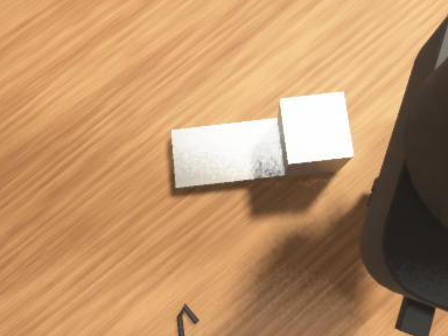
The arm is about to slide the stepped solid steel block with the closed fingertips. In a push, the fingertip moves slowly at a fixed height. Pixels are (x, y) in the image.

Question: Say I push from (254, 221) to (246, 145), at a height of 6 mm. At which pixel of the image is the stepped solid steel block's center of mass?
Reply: (287, 142)

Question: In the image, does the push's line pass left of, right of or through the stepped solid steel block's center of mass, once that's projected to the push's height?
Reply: Left of it

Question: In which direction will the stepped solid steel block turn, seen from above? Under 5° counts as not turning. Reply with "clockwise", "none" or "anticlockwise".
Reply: clockwise
